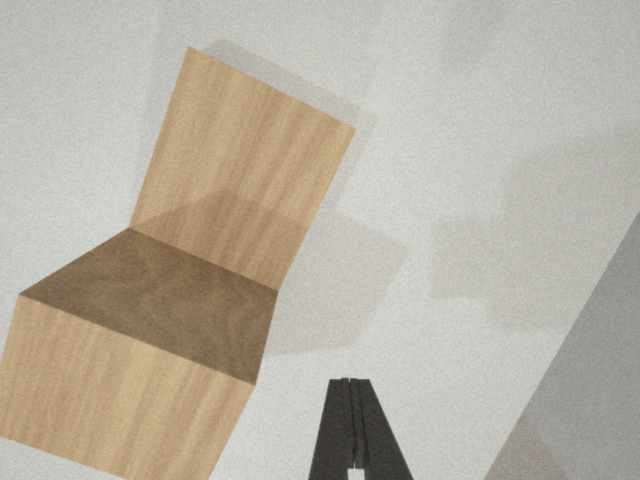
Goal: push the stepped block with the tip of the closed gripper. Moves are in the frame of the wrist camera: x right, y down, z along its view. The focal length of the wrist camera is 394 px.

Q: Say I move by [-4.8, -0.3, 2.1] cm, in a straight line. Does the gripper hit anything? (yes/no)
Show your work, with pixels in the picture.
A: Path of the gripper's tip: [348, 390] to [205, 357]
Height above the table: 5.2 cm to 3.1 cm
After 2.2 cm, a finger hits the stepped block at [240, 411].
Answer: yes

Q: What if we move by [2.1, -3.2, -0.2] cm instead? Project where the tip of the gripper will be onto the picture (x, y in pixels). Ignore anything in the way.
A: [422, 280]

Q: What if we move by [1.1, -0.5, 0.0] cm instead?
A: [385, 372]

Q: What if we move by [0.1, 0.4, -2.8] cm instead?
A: [364, 453]

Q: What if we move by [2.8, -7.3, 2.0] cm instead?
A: [425, 157]

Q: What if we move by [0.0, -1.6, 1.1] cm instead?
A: [346, 327]

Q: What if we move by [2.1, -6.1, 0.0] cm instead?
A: [419, 181]
